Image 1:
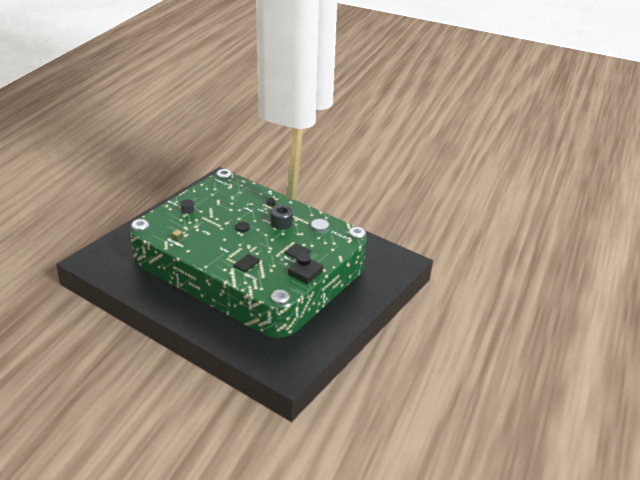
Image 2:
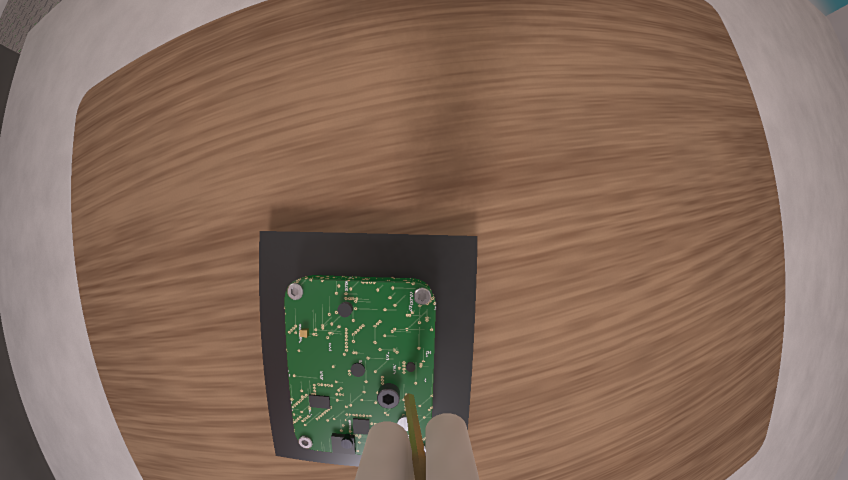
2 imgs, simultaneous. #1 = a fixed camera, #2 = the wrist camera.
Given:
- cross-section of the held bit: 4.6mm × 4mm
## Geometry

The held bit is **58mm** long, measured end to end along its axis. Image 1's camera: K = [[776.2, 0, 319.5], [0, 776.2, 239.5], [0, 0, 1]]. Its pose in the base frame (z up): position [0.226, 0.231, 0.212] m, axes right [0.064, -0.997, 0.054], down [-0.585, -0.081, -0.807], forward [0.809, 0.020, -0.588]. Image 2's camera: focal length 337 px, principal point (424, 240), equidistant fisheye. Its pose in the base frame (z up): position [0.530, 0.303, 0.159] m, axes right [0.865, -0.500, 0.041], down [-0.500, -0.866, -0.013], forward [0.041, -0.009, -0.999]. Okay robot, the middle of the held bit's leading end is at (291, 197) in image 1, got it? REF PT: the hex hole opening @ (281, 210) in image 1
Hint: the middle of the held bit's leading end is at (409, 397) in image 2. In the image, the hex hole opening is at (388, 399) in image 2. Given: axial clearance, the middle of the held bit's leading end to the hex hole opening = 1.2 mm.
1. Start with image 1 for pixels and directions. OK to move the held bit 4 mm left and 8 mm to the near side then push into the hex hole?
Not yet. Tilt the held bit's back end 3 deg left and 3 deg to the near side, pivoting on its tip. Turn it 11 deg clockwise, as seen from its back end. Then make that move, and slide it straight in.
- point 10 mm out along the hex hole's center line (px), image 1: (282, 189)
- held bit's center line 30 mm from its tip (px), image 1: (297, 132)
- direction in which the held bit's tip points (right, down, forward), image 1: [-0.10, 0.83, 0.54]
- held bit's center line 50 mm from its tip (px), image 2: (422, 476)
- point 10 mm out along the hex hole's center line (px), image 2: (386, 410)
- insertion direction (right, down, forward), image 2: [-0.04, 0.01, 1.00]
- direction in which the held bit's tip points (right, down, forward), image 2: [-0.11, 0.00, 0.99]
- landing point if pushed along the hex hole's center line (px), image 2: (409, 396)
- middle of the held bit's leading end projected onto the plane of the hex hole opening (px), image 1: (291, 200)
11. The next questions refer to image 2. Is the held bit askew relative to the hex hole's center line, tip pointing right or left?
left
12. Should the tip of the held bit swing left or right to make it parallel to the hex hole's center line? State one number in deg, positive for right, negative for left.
4
